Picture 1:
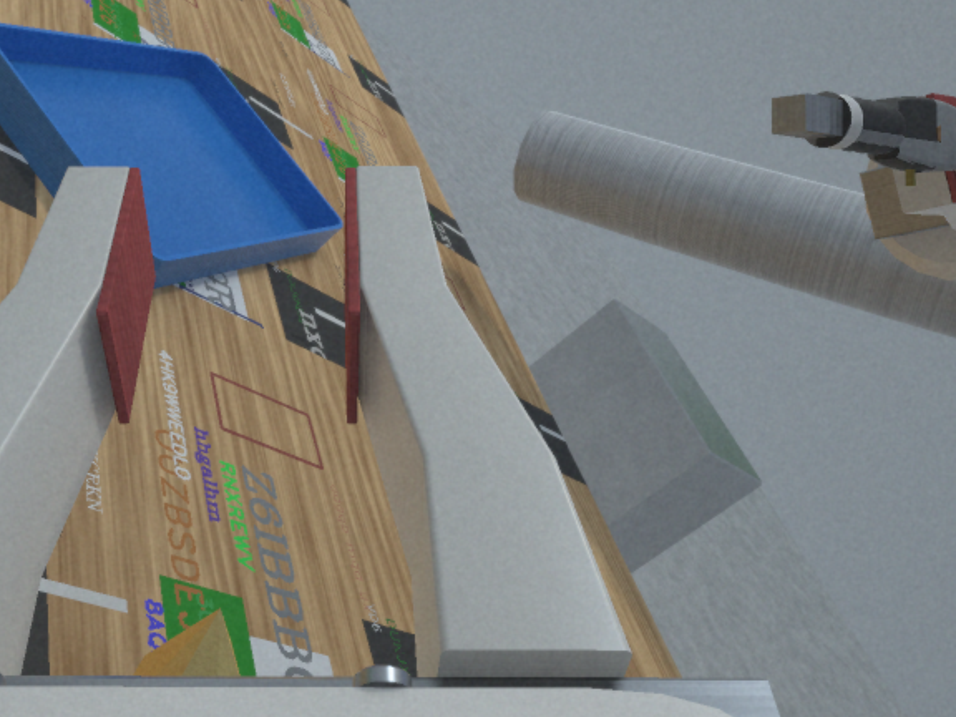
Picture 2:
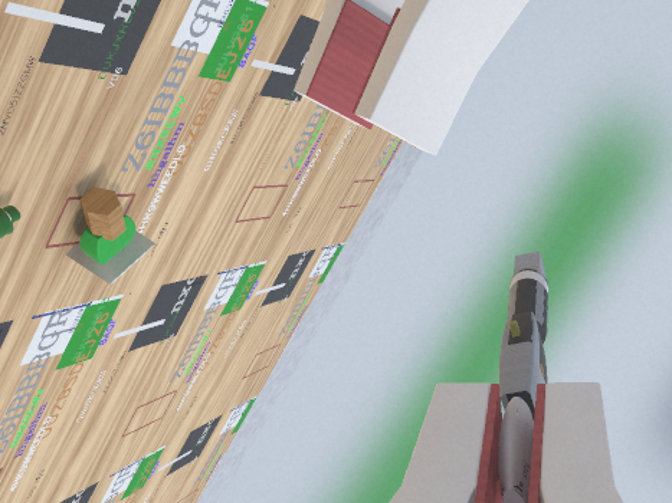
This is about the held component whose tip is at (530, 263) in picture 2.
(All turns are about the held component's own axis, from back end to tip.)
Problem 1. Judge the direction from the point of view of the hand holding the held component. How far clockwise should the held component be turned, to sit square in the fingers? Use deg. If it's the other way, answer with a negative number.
11
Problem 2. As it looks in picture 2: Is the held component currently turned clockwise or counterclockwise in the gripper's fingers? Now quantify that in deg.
Counterclockwise, 11°
